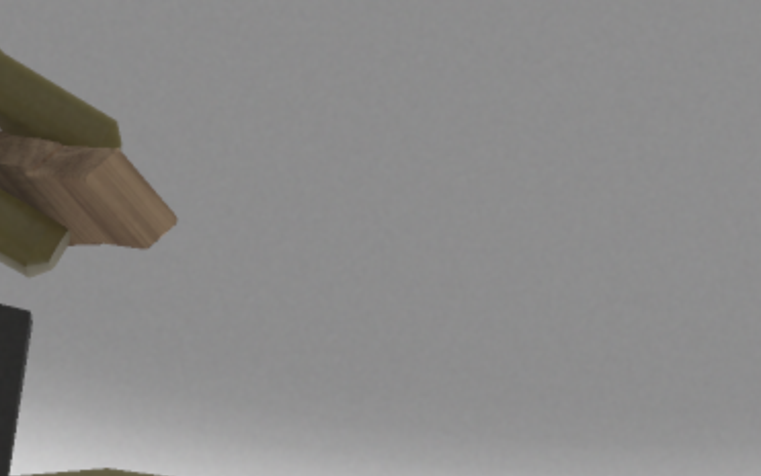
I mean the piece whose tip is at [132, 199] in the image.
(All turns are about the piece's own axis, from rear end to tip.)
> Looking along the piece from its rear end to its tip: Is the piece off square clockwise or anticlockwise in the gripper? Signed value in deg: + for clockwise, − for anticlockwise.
-16
